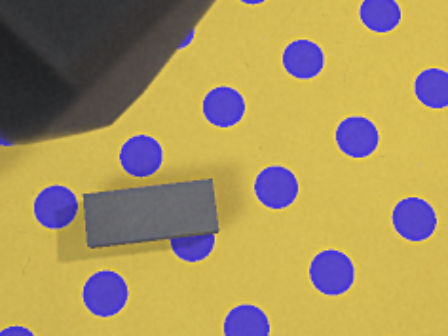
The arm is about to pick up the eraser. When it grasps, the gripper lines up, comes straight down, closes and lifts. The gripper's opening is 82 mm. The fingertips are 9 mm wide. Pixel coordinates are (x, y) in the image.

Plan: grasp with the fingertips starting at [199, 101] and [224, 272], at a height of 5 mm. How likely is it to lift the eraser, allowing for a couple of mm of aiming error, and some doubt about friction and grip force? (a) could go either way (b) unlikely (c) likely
a
